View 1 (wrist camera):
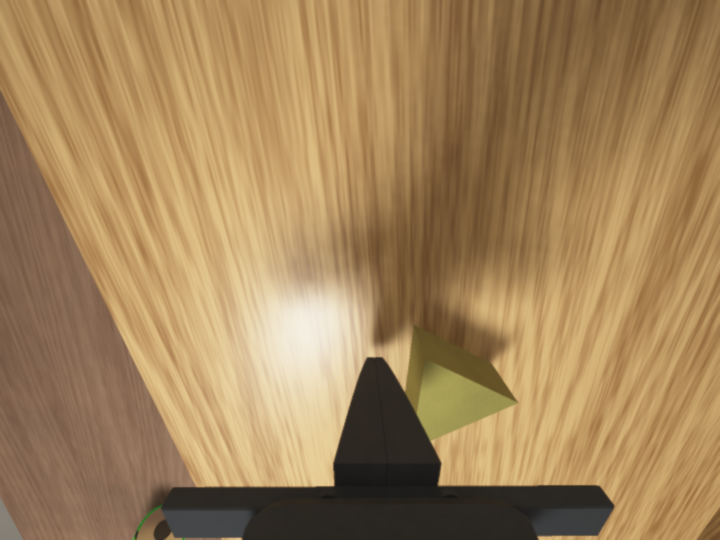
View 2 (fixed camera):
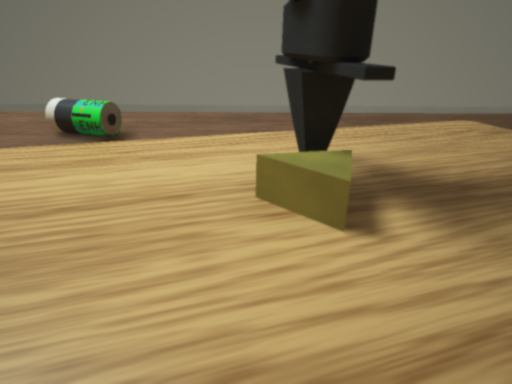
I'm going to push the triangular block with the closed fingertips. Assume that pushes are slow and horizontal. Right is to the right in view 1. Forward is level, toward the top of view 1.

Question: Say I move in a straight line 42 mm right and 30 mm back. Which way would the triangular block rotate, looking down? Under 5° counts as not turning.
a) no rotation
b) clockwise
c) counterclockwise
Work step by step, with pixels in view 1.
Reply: The push goes from [374, 362] to [444, 403].
In view 1, it goes mostly right.
The center of mass is at [442, 384]. Projected to the push's height, it's at [440, 379].
The push's line passes below the center of mass.
Pushing right, below the center of mass, turns it counterclockwise.
Answer: c
